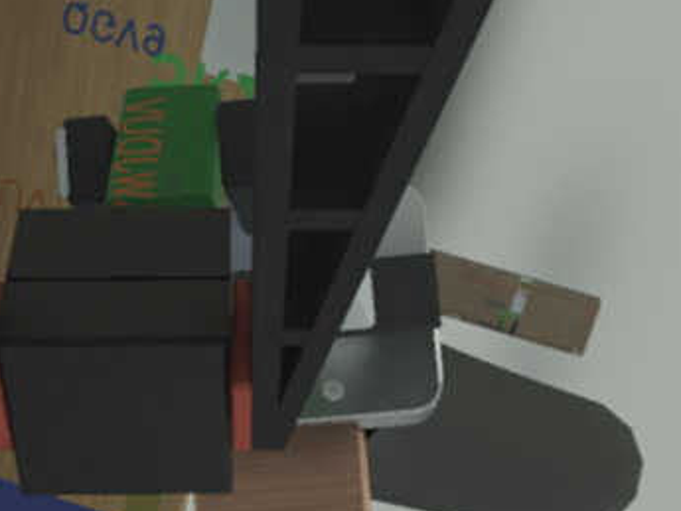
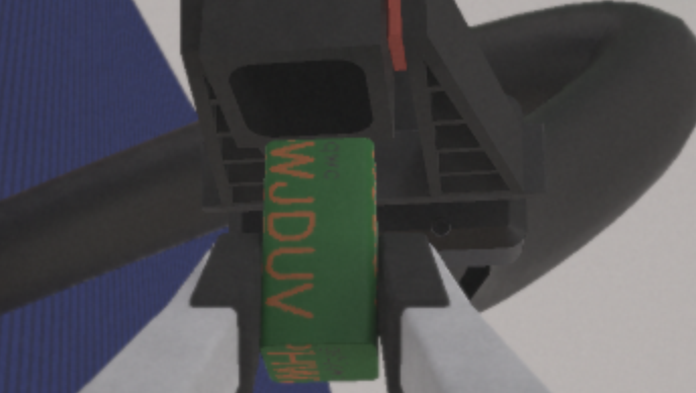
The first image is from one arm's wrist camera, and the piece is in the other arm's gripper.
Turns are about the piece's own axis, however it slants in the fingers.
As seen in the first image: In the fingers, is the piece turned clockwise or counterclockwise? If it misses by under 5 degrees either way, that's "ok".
ok
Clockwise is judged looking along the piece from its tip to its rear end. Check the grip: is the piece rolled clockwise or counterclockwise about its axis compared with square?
Clockwise
